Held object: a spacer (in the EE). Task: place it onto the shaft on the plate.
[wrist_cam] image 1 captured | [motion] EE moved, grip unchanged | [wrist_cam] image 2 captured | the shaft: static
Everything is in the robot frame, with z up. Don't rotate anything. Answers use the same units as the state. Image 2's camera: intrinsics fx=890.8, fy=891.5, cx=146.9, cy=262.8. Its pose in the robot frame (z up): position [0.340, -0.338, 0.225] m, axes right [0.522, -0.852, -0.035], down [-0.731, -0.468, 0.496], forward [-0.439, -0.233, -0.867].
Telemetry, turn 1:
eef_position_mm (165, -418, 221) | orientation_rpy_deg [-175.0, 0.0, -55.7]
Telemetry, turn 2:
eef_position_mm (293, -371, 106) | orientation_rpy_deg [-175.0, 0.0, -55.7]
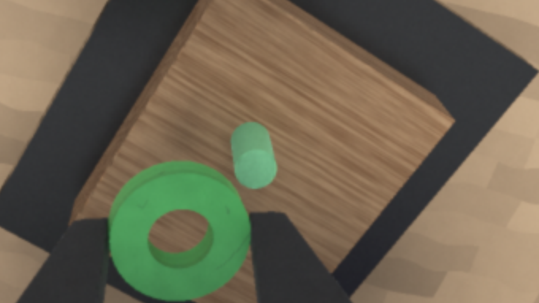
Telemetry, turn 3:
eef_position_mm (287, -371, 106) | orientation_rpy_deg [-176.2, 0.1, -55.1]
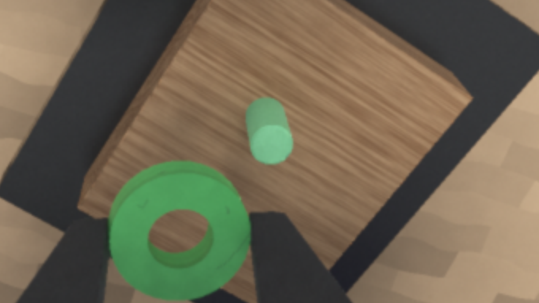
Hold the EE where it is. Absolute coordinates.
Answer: (287, -371, 106)
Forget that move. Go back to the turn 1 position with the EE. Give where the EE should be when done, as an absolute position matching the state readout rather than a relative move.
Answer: (165, -418, 221)
